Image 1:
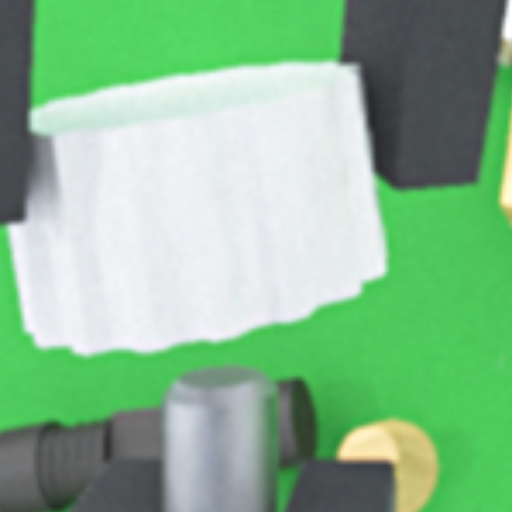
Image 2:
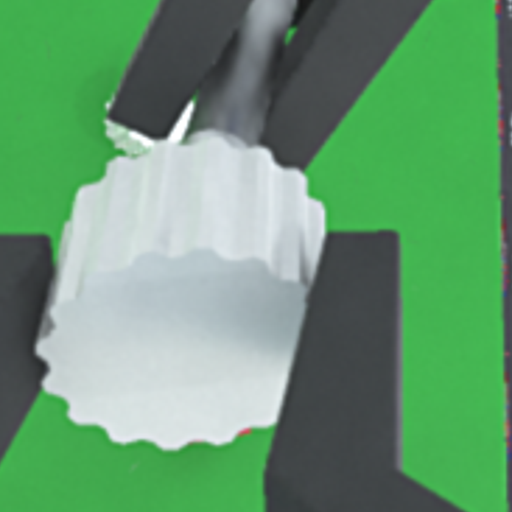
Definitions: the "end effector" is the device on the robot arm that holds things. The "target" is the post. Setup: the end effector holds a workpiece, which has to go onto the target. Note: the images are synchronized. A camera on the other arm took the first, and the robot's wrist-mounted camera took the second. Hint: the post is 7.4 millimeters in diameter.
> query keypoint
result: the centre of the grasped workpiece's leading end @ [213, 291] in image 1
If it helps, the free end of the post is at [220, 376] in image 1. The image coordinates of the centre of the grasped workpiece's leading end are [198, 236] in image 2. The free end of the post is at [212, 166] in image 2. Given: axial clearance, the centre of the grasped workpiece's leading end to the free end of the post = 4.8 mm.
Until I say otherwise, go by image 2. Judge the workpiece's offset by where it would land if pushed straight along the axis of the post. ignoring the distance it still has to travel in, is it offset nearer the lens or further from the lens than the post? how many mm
further from the lens, 4.4 mm

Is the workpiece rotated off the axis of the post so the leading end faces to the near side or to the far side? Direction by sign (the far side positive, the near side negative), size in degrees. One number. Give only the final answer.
3

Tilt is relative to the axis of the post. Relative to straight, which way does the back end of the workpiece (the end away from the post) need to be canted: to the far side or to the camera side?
Far side

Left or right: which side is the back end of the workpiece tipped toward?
Right

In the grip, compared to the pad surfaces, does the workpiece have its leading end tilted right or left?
left

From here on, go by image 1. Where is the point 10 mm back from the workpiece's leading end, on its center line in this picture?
[190, 149]

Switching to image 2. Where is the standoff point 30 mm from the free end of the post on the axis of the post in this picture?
[128, 441]

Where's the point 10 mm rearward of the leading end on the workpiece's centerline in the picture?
[189, 318]

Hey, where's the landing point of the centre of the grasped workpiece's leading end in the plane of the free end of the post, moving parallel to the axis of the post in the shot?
[208, 200]

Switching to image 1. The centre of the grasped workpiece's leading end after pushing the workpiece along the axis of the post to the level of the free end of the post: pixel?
[213, 360]
